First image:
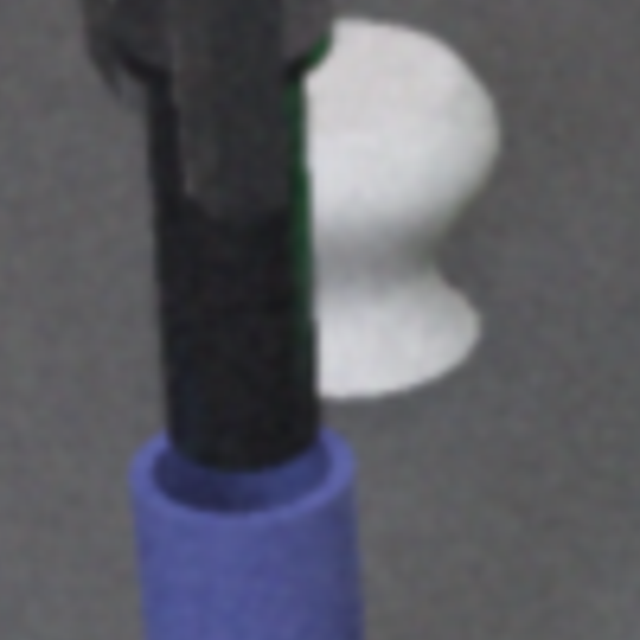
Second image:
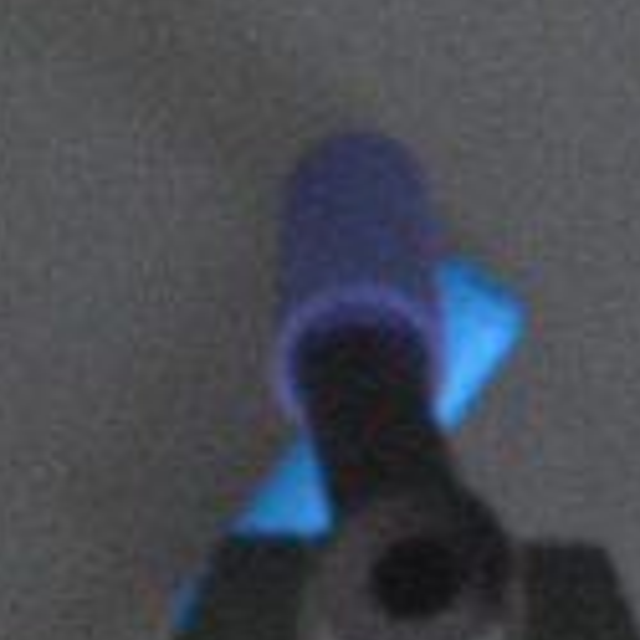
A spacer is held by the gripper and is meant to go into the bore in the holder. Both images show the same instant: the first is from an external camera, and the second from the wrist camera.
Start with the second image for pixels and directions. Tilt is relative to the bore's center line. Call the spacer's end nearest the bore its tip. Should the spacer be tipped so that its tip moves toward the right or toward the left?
Its tip should move toward the right.
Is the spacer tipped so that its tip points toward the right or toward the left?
Its tip points toward the left.
